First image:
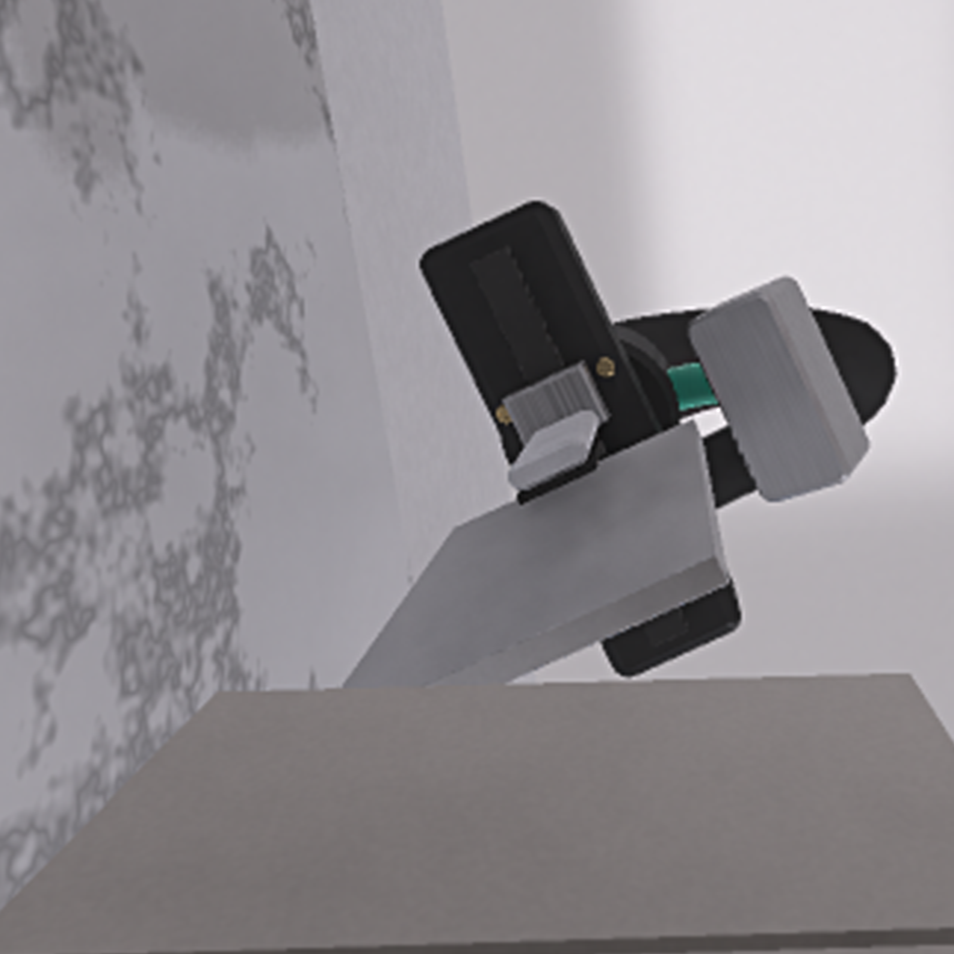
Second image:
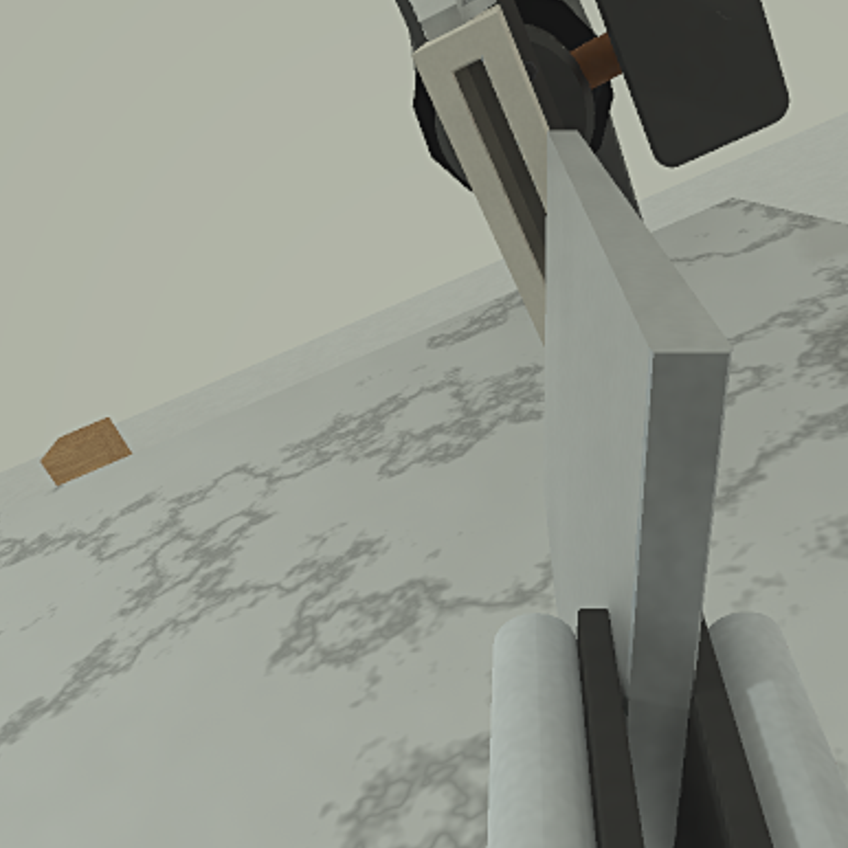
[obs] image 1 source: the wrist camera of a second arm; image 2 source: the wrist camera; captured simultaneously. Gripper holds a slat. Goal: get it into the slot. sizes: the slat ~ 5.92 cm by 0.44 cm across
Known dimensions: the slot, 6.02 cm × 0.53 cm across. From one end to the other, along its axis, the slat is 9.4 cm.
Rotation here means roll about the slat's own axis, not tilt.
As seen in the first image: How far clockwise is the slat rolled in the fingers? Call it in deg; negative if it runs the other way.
0
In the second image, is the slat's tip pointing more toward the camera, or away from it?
away
